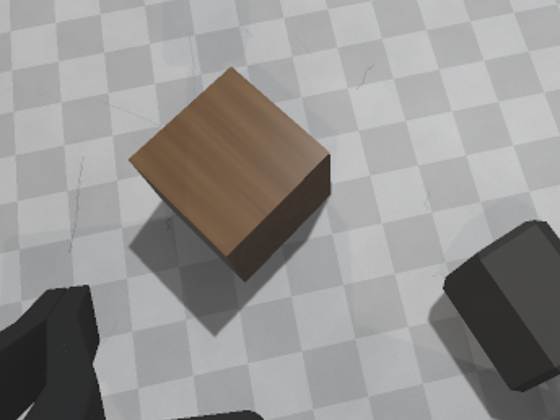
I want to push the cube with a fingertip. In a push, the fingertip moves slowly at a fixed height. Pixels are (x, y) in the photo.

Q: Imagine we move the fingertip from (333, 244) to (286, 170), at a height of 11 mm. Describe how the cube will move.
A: It slides, and turns counterclockwise by about 20° (seen from above).
